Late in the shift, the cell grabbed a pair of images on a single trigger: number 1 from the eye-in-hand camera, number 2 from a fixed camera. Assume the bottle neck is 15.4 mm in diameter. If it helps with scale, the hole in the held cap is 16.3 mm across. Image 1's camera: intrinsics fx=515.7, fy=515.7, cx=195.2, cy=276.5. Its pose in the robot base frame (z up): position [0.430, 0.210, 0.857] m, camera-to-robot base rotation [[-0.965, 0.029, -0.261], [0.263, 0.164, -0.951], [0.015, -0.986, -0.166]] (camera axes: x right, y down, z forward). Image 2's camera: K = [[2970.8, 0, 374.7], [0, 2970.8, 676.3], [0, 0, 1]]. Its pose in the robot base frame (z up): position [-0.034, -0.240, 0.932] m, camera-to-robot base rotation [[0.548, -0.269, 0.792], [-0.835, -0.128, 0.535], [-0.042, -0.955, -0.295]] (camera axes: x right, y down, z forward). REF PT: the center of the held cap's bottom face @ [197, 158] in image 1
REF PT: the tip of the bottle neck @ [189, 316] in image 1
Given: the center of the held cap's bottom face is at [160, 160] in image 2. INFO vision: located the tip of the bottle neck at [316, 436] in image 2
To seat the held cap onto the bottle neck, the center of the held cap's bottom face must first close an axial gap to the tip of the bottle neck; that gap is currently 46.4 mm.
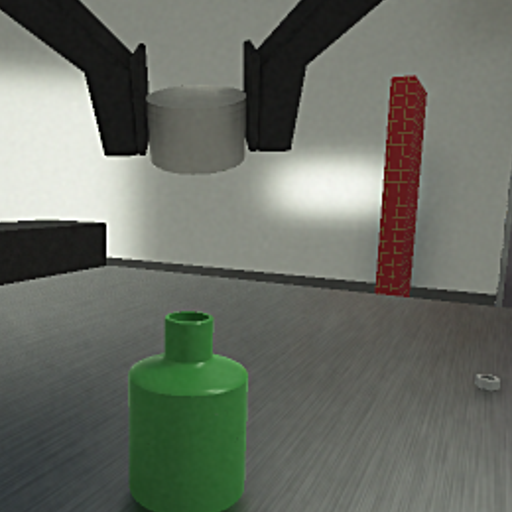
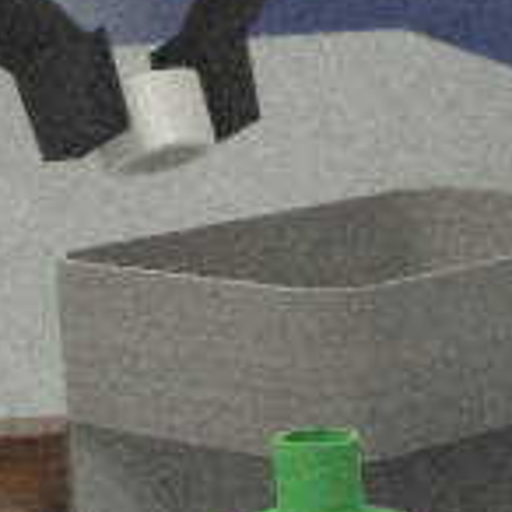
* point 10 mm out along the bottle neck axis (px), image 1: [189, 285]
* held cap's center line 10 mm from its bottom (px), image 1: [196, 113]
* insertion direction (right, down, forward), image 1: [-0.01, 0.99, 0.17]
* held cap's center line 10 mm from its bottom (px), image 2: [146, 107]
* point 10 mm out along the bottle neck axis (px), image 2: [313, 380]
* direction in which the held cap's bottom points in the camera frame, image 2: [0.26, 0.97, -0.03]
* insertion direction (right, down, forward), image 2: [0.04, 0.95, 0.29]
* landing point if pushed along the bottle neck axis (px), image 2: [176, 410]
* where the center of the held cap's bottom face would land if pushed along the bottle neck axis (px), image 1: [194, 355]
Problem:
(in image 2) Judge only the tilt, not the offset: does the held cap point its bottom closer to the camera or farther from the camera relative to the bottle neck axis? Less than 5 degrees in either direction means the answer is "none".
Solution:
closer
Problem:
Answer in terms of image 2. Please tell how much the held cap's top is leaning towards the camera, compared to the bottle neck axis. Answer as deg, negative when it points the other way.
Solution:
-19
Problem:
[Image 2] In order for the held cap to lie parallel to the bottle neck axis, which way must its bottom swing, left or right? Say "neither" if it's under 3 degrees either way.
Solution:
left
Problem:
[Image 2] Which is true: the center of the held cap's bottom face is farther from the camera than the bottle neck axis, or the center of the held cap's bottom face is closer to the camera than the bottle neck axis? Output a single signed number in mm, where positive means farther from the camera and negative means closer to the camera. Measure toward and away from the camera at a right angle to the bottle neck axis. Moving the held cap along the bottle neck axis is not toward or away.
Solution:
+28.8
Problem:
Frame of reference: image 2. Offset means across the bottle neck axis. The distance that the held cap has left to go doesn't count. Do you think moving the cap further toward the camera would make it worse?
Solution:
No
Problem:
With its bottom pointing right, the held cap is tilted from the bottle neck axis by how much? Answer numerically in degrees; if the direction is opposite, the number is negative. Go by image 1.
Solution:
+3
